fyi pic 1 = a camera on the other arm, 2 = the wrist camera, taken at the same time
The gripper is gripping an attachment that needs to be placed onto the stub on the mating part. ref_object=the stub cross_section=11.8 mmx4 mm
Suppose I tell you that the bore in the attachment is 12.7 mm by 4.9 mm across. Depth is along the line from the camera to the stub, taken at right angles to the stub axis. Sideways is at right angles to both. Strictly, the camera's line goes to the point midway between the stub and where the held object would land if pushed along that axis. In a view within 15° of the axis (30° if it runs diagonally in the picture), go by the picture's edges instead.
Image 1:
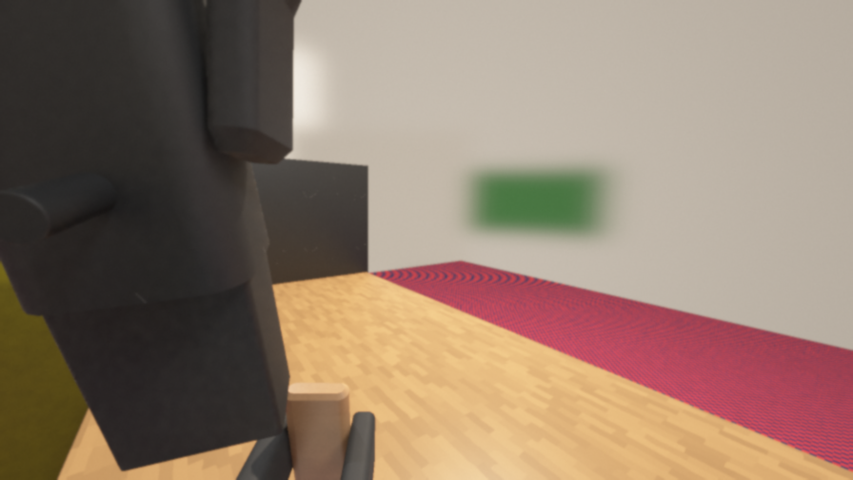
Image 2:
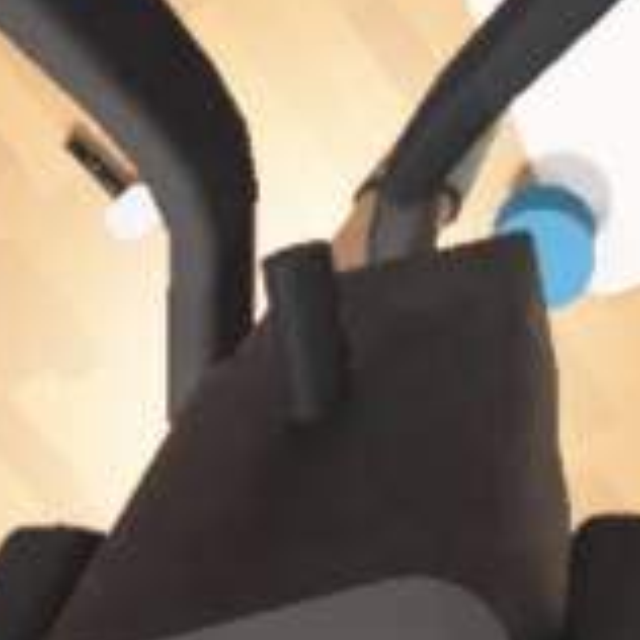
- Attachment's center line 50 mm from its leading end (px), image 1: (95, 28)
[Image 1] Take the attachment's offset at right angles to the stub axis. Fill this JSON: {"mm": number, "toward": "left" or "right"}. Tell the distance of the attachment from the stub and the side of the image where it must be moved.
{"mm": 14.9, "toward": "right"}
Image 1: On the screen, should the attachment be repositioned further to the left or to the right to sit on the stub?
It should be repositioned further to the right.
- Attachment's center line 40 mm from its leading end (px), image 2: (336, 618)
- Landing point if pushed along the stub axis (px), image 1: (222, 434)
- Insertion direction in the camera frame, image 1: [-0.04, 0.94, 0.34]
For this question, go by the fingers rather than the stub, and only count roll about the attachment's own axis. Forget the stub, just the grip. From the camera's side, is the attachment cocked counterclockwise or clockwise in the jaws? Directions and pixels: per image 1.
counterclockwise
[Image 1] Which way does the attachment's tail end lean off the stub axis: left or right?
Left
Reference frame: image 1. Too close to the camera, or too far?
Too close.
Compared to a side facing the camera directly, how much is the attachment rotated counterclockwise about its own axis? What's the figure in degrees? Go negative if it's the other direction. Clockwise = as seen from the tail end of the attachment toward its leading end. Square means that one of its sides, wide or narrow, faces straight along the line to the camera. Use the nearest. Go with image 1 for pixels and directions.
-26
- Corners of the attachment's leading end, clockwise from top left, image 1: (161, 399), (291, 374), (283, 435), (117, 474)
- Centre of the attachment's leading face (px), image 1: (218, 416)
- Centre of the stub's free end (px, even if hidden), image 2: (262, 437)
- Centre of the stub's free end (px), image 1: (316, 388)
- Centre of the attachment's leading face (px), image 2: (418, 333)
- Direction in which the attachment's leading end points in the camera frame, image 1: [0.02, 0.93, 0.35]
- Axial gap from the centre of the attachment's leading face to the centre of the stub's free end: 3.7 mm
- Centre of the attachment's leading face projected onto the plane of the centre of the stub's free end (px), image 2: (425, 317)
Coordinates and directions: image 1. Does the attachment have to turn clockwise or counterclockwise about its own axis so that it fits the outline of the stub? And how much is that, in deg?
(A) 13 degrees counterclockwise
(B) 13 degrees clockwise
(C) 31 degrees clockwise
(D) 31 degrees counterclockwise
B
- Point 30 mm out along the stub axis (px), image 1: (303, 233)
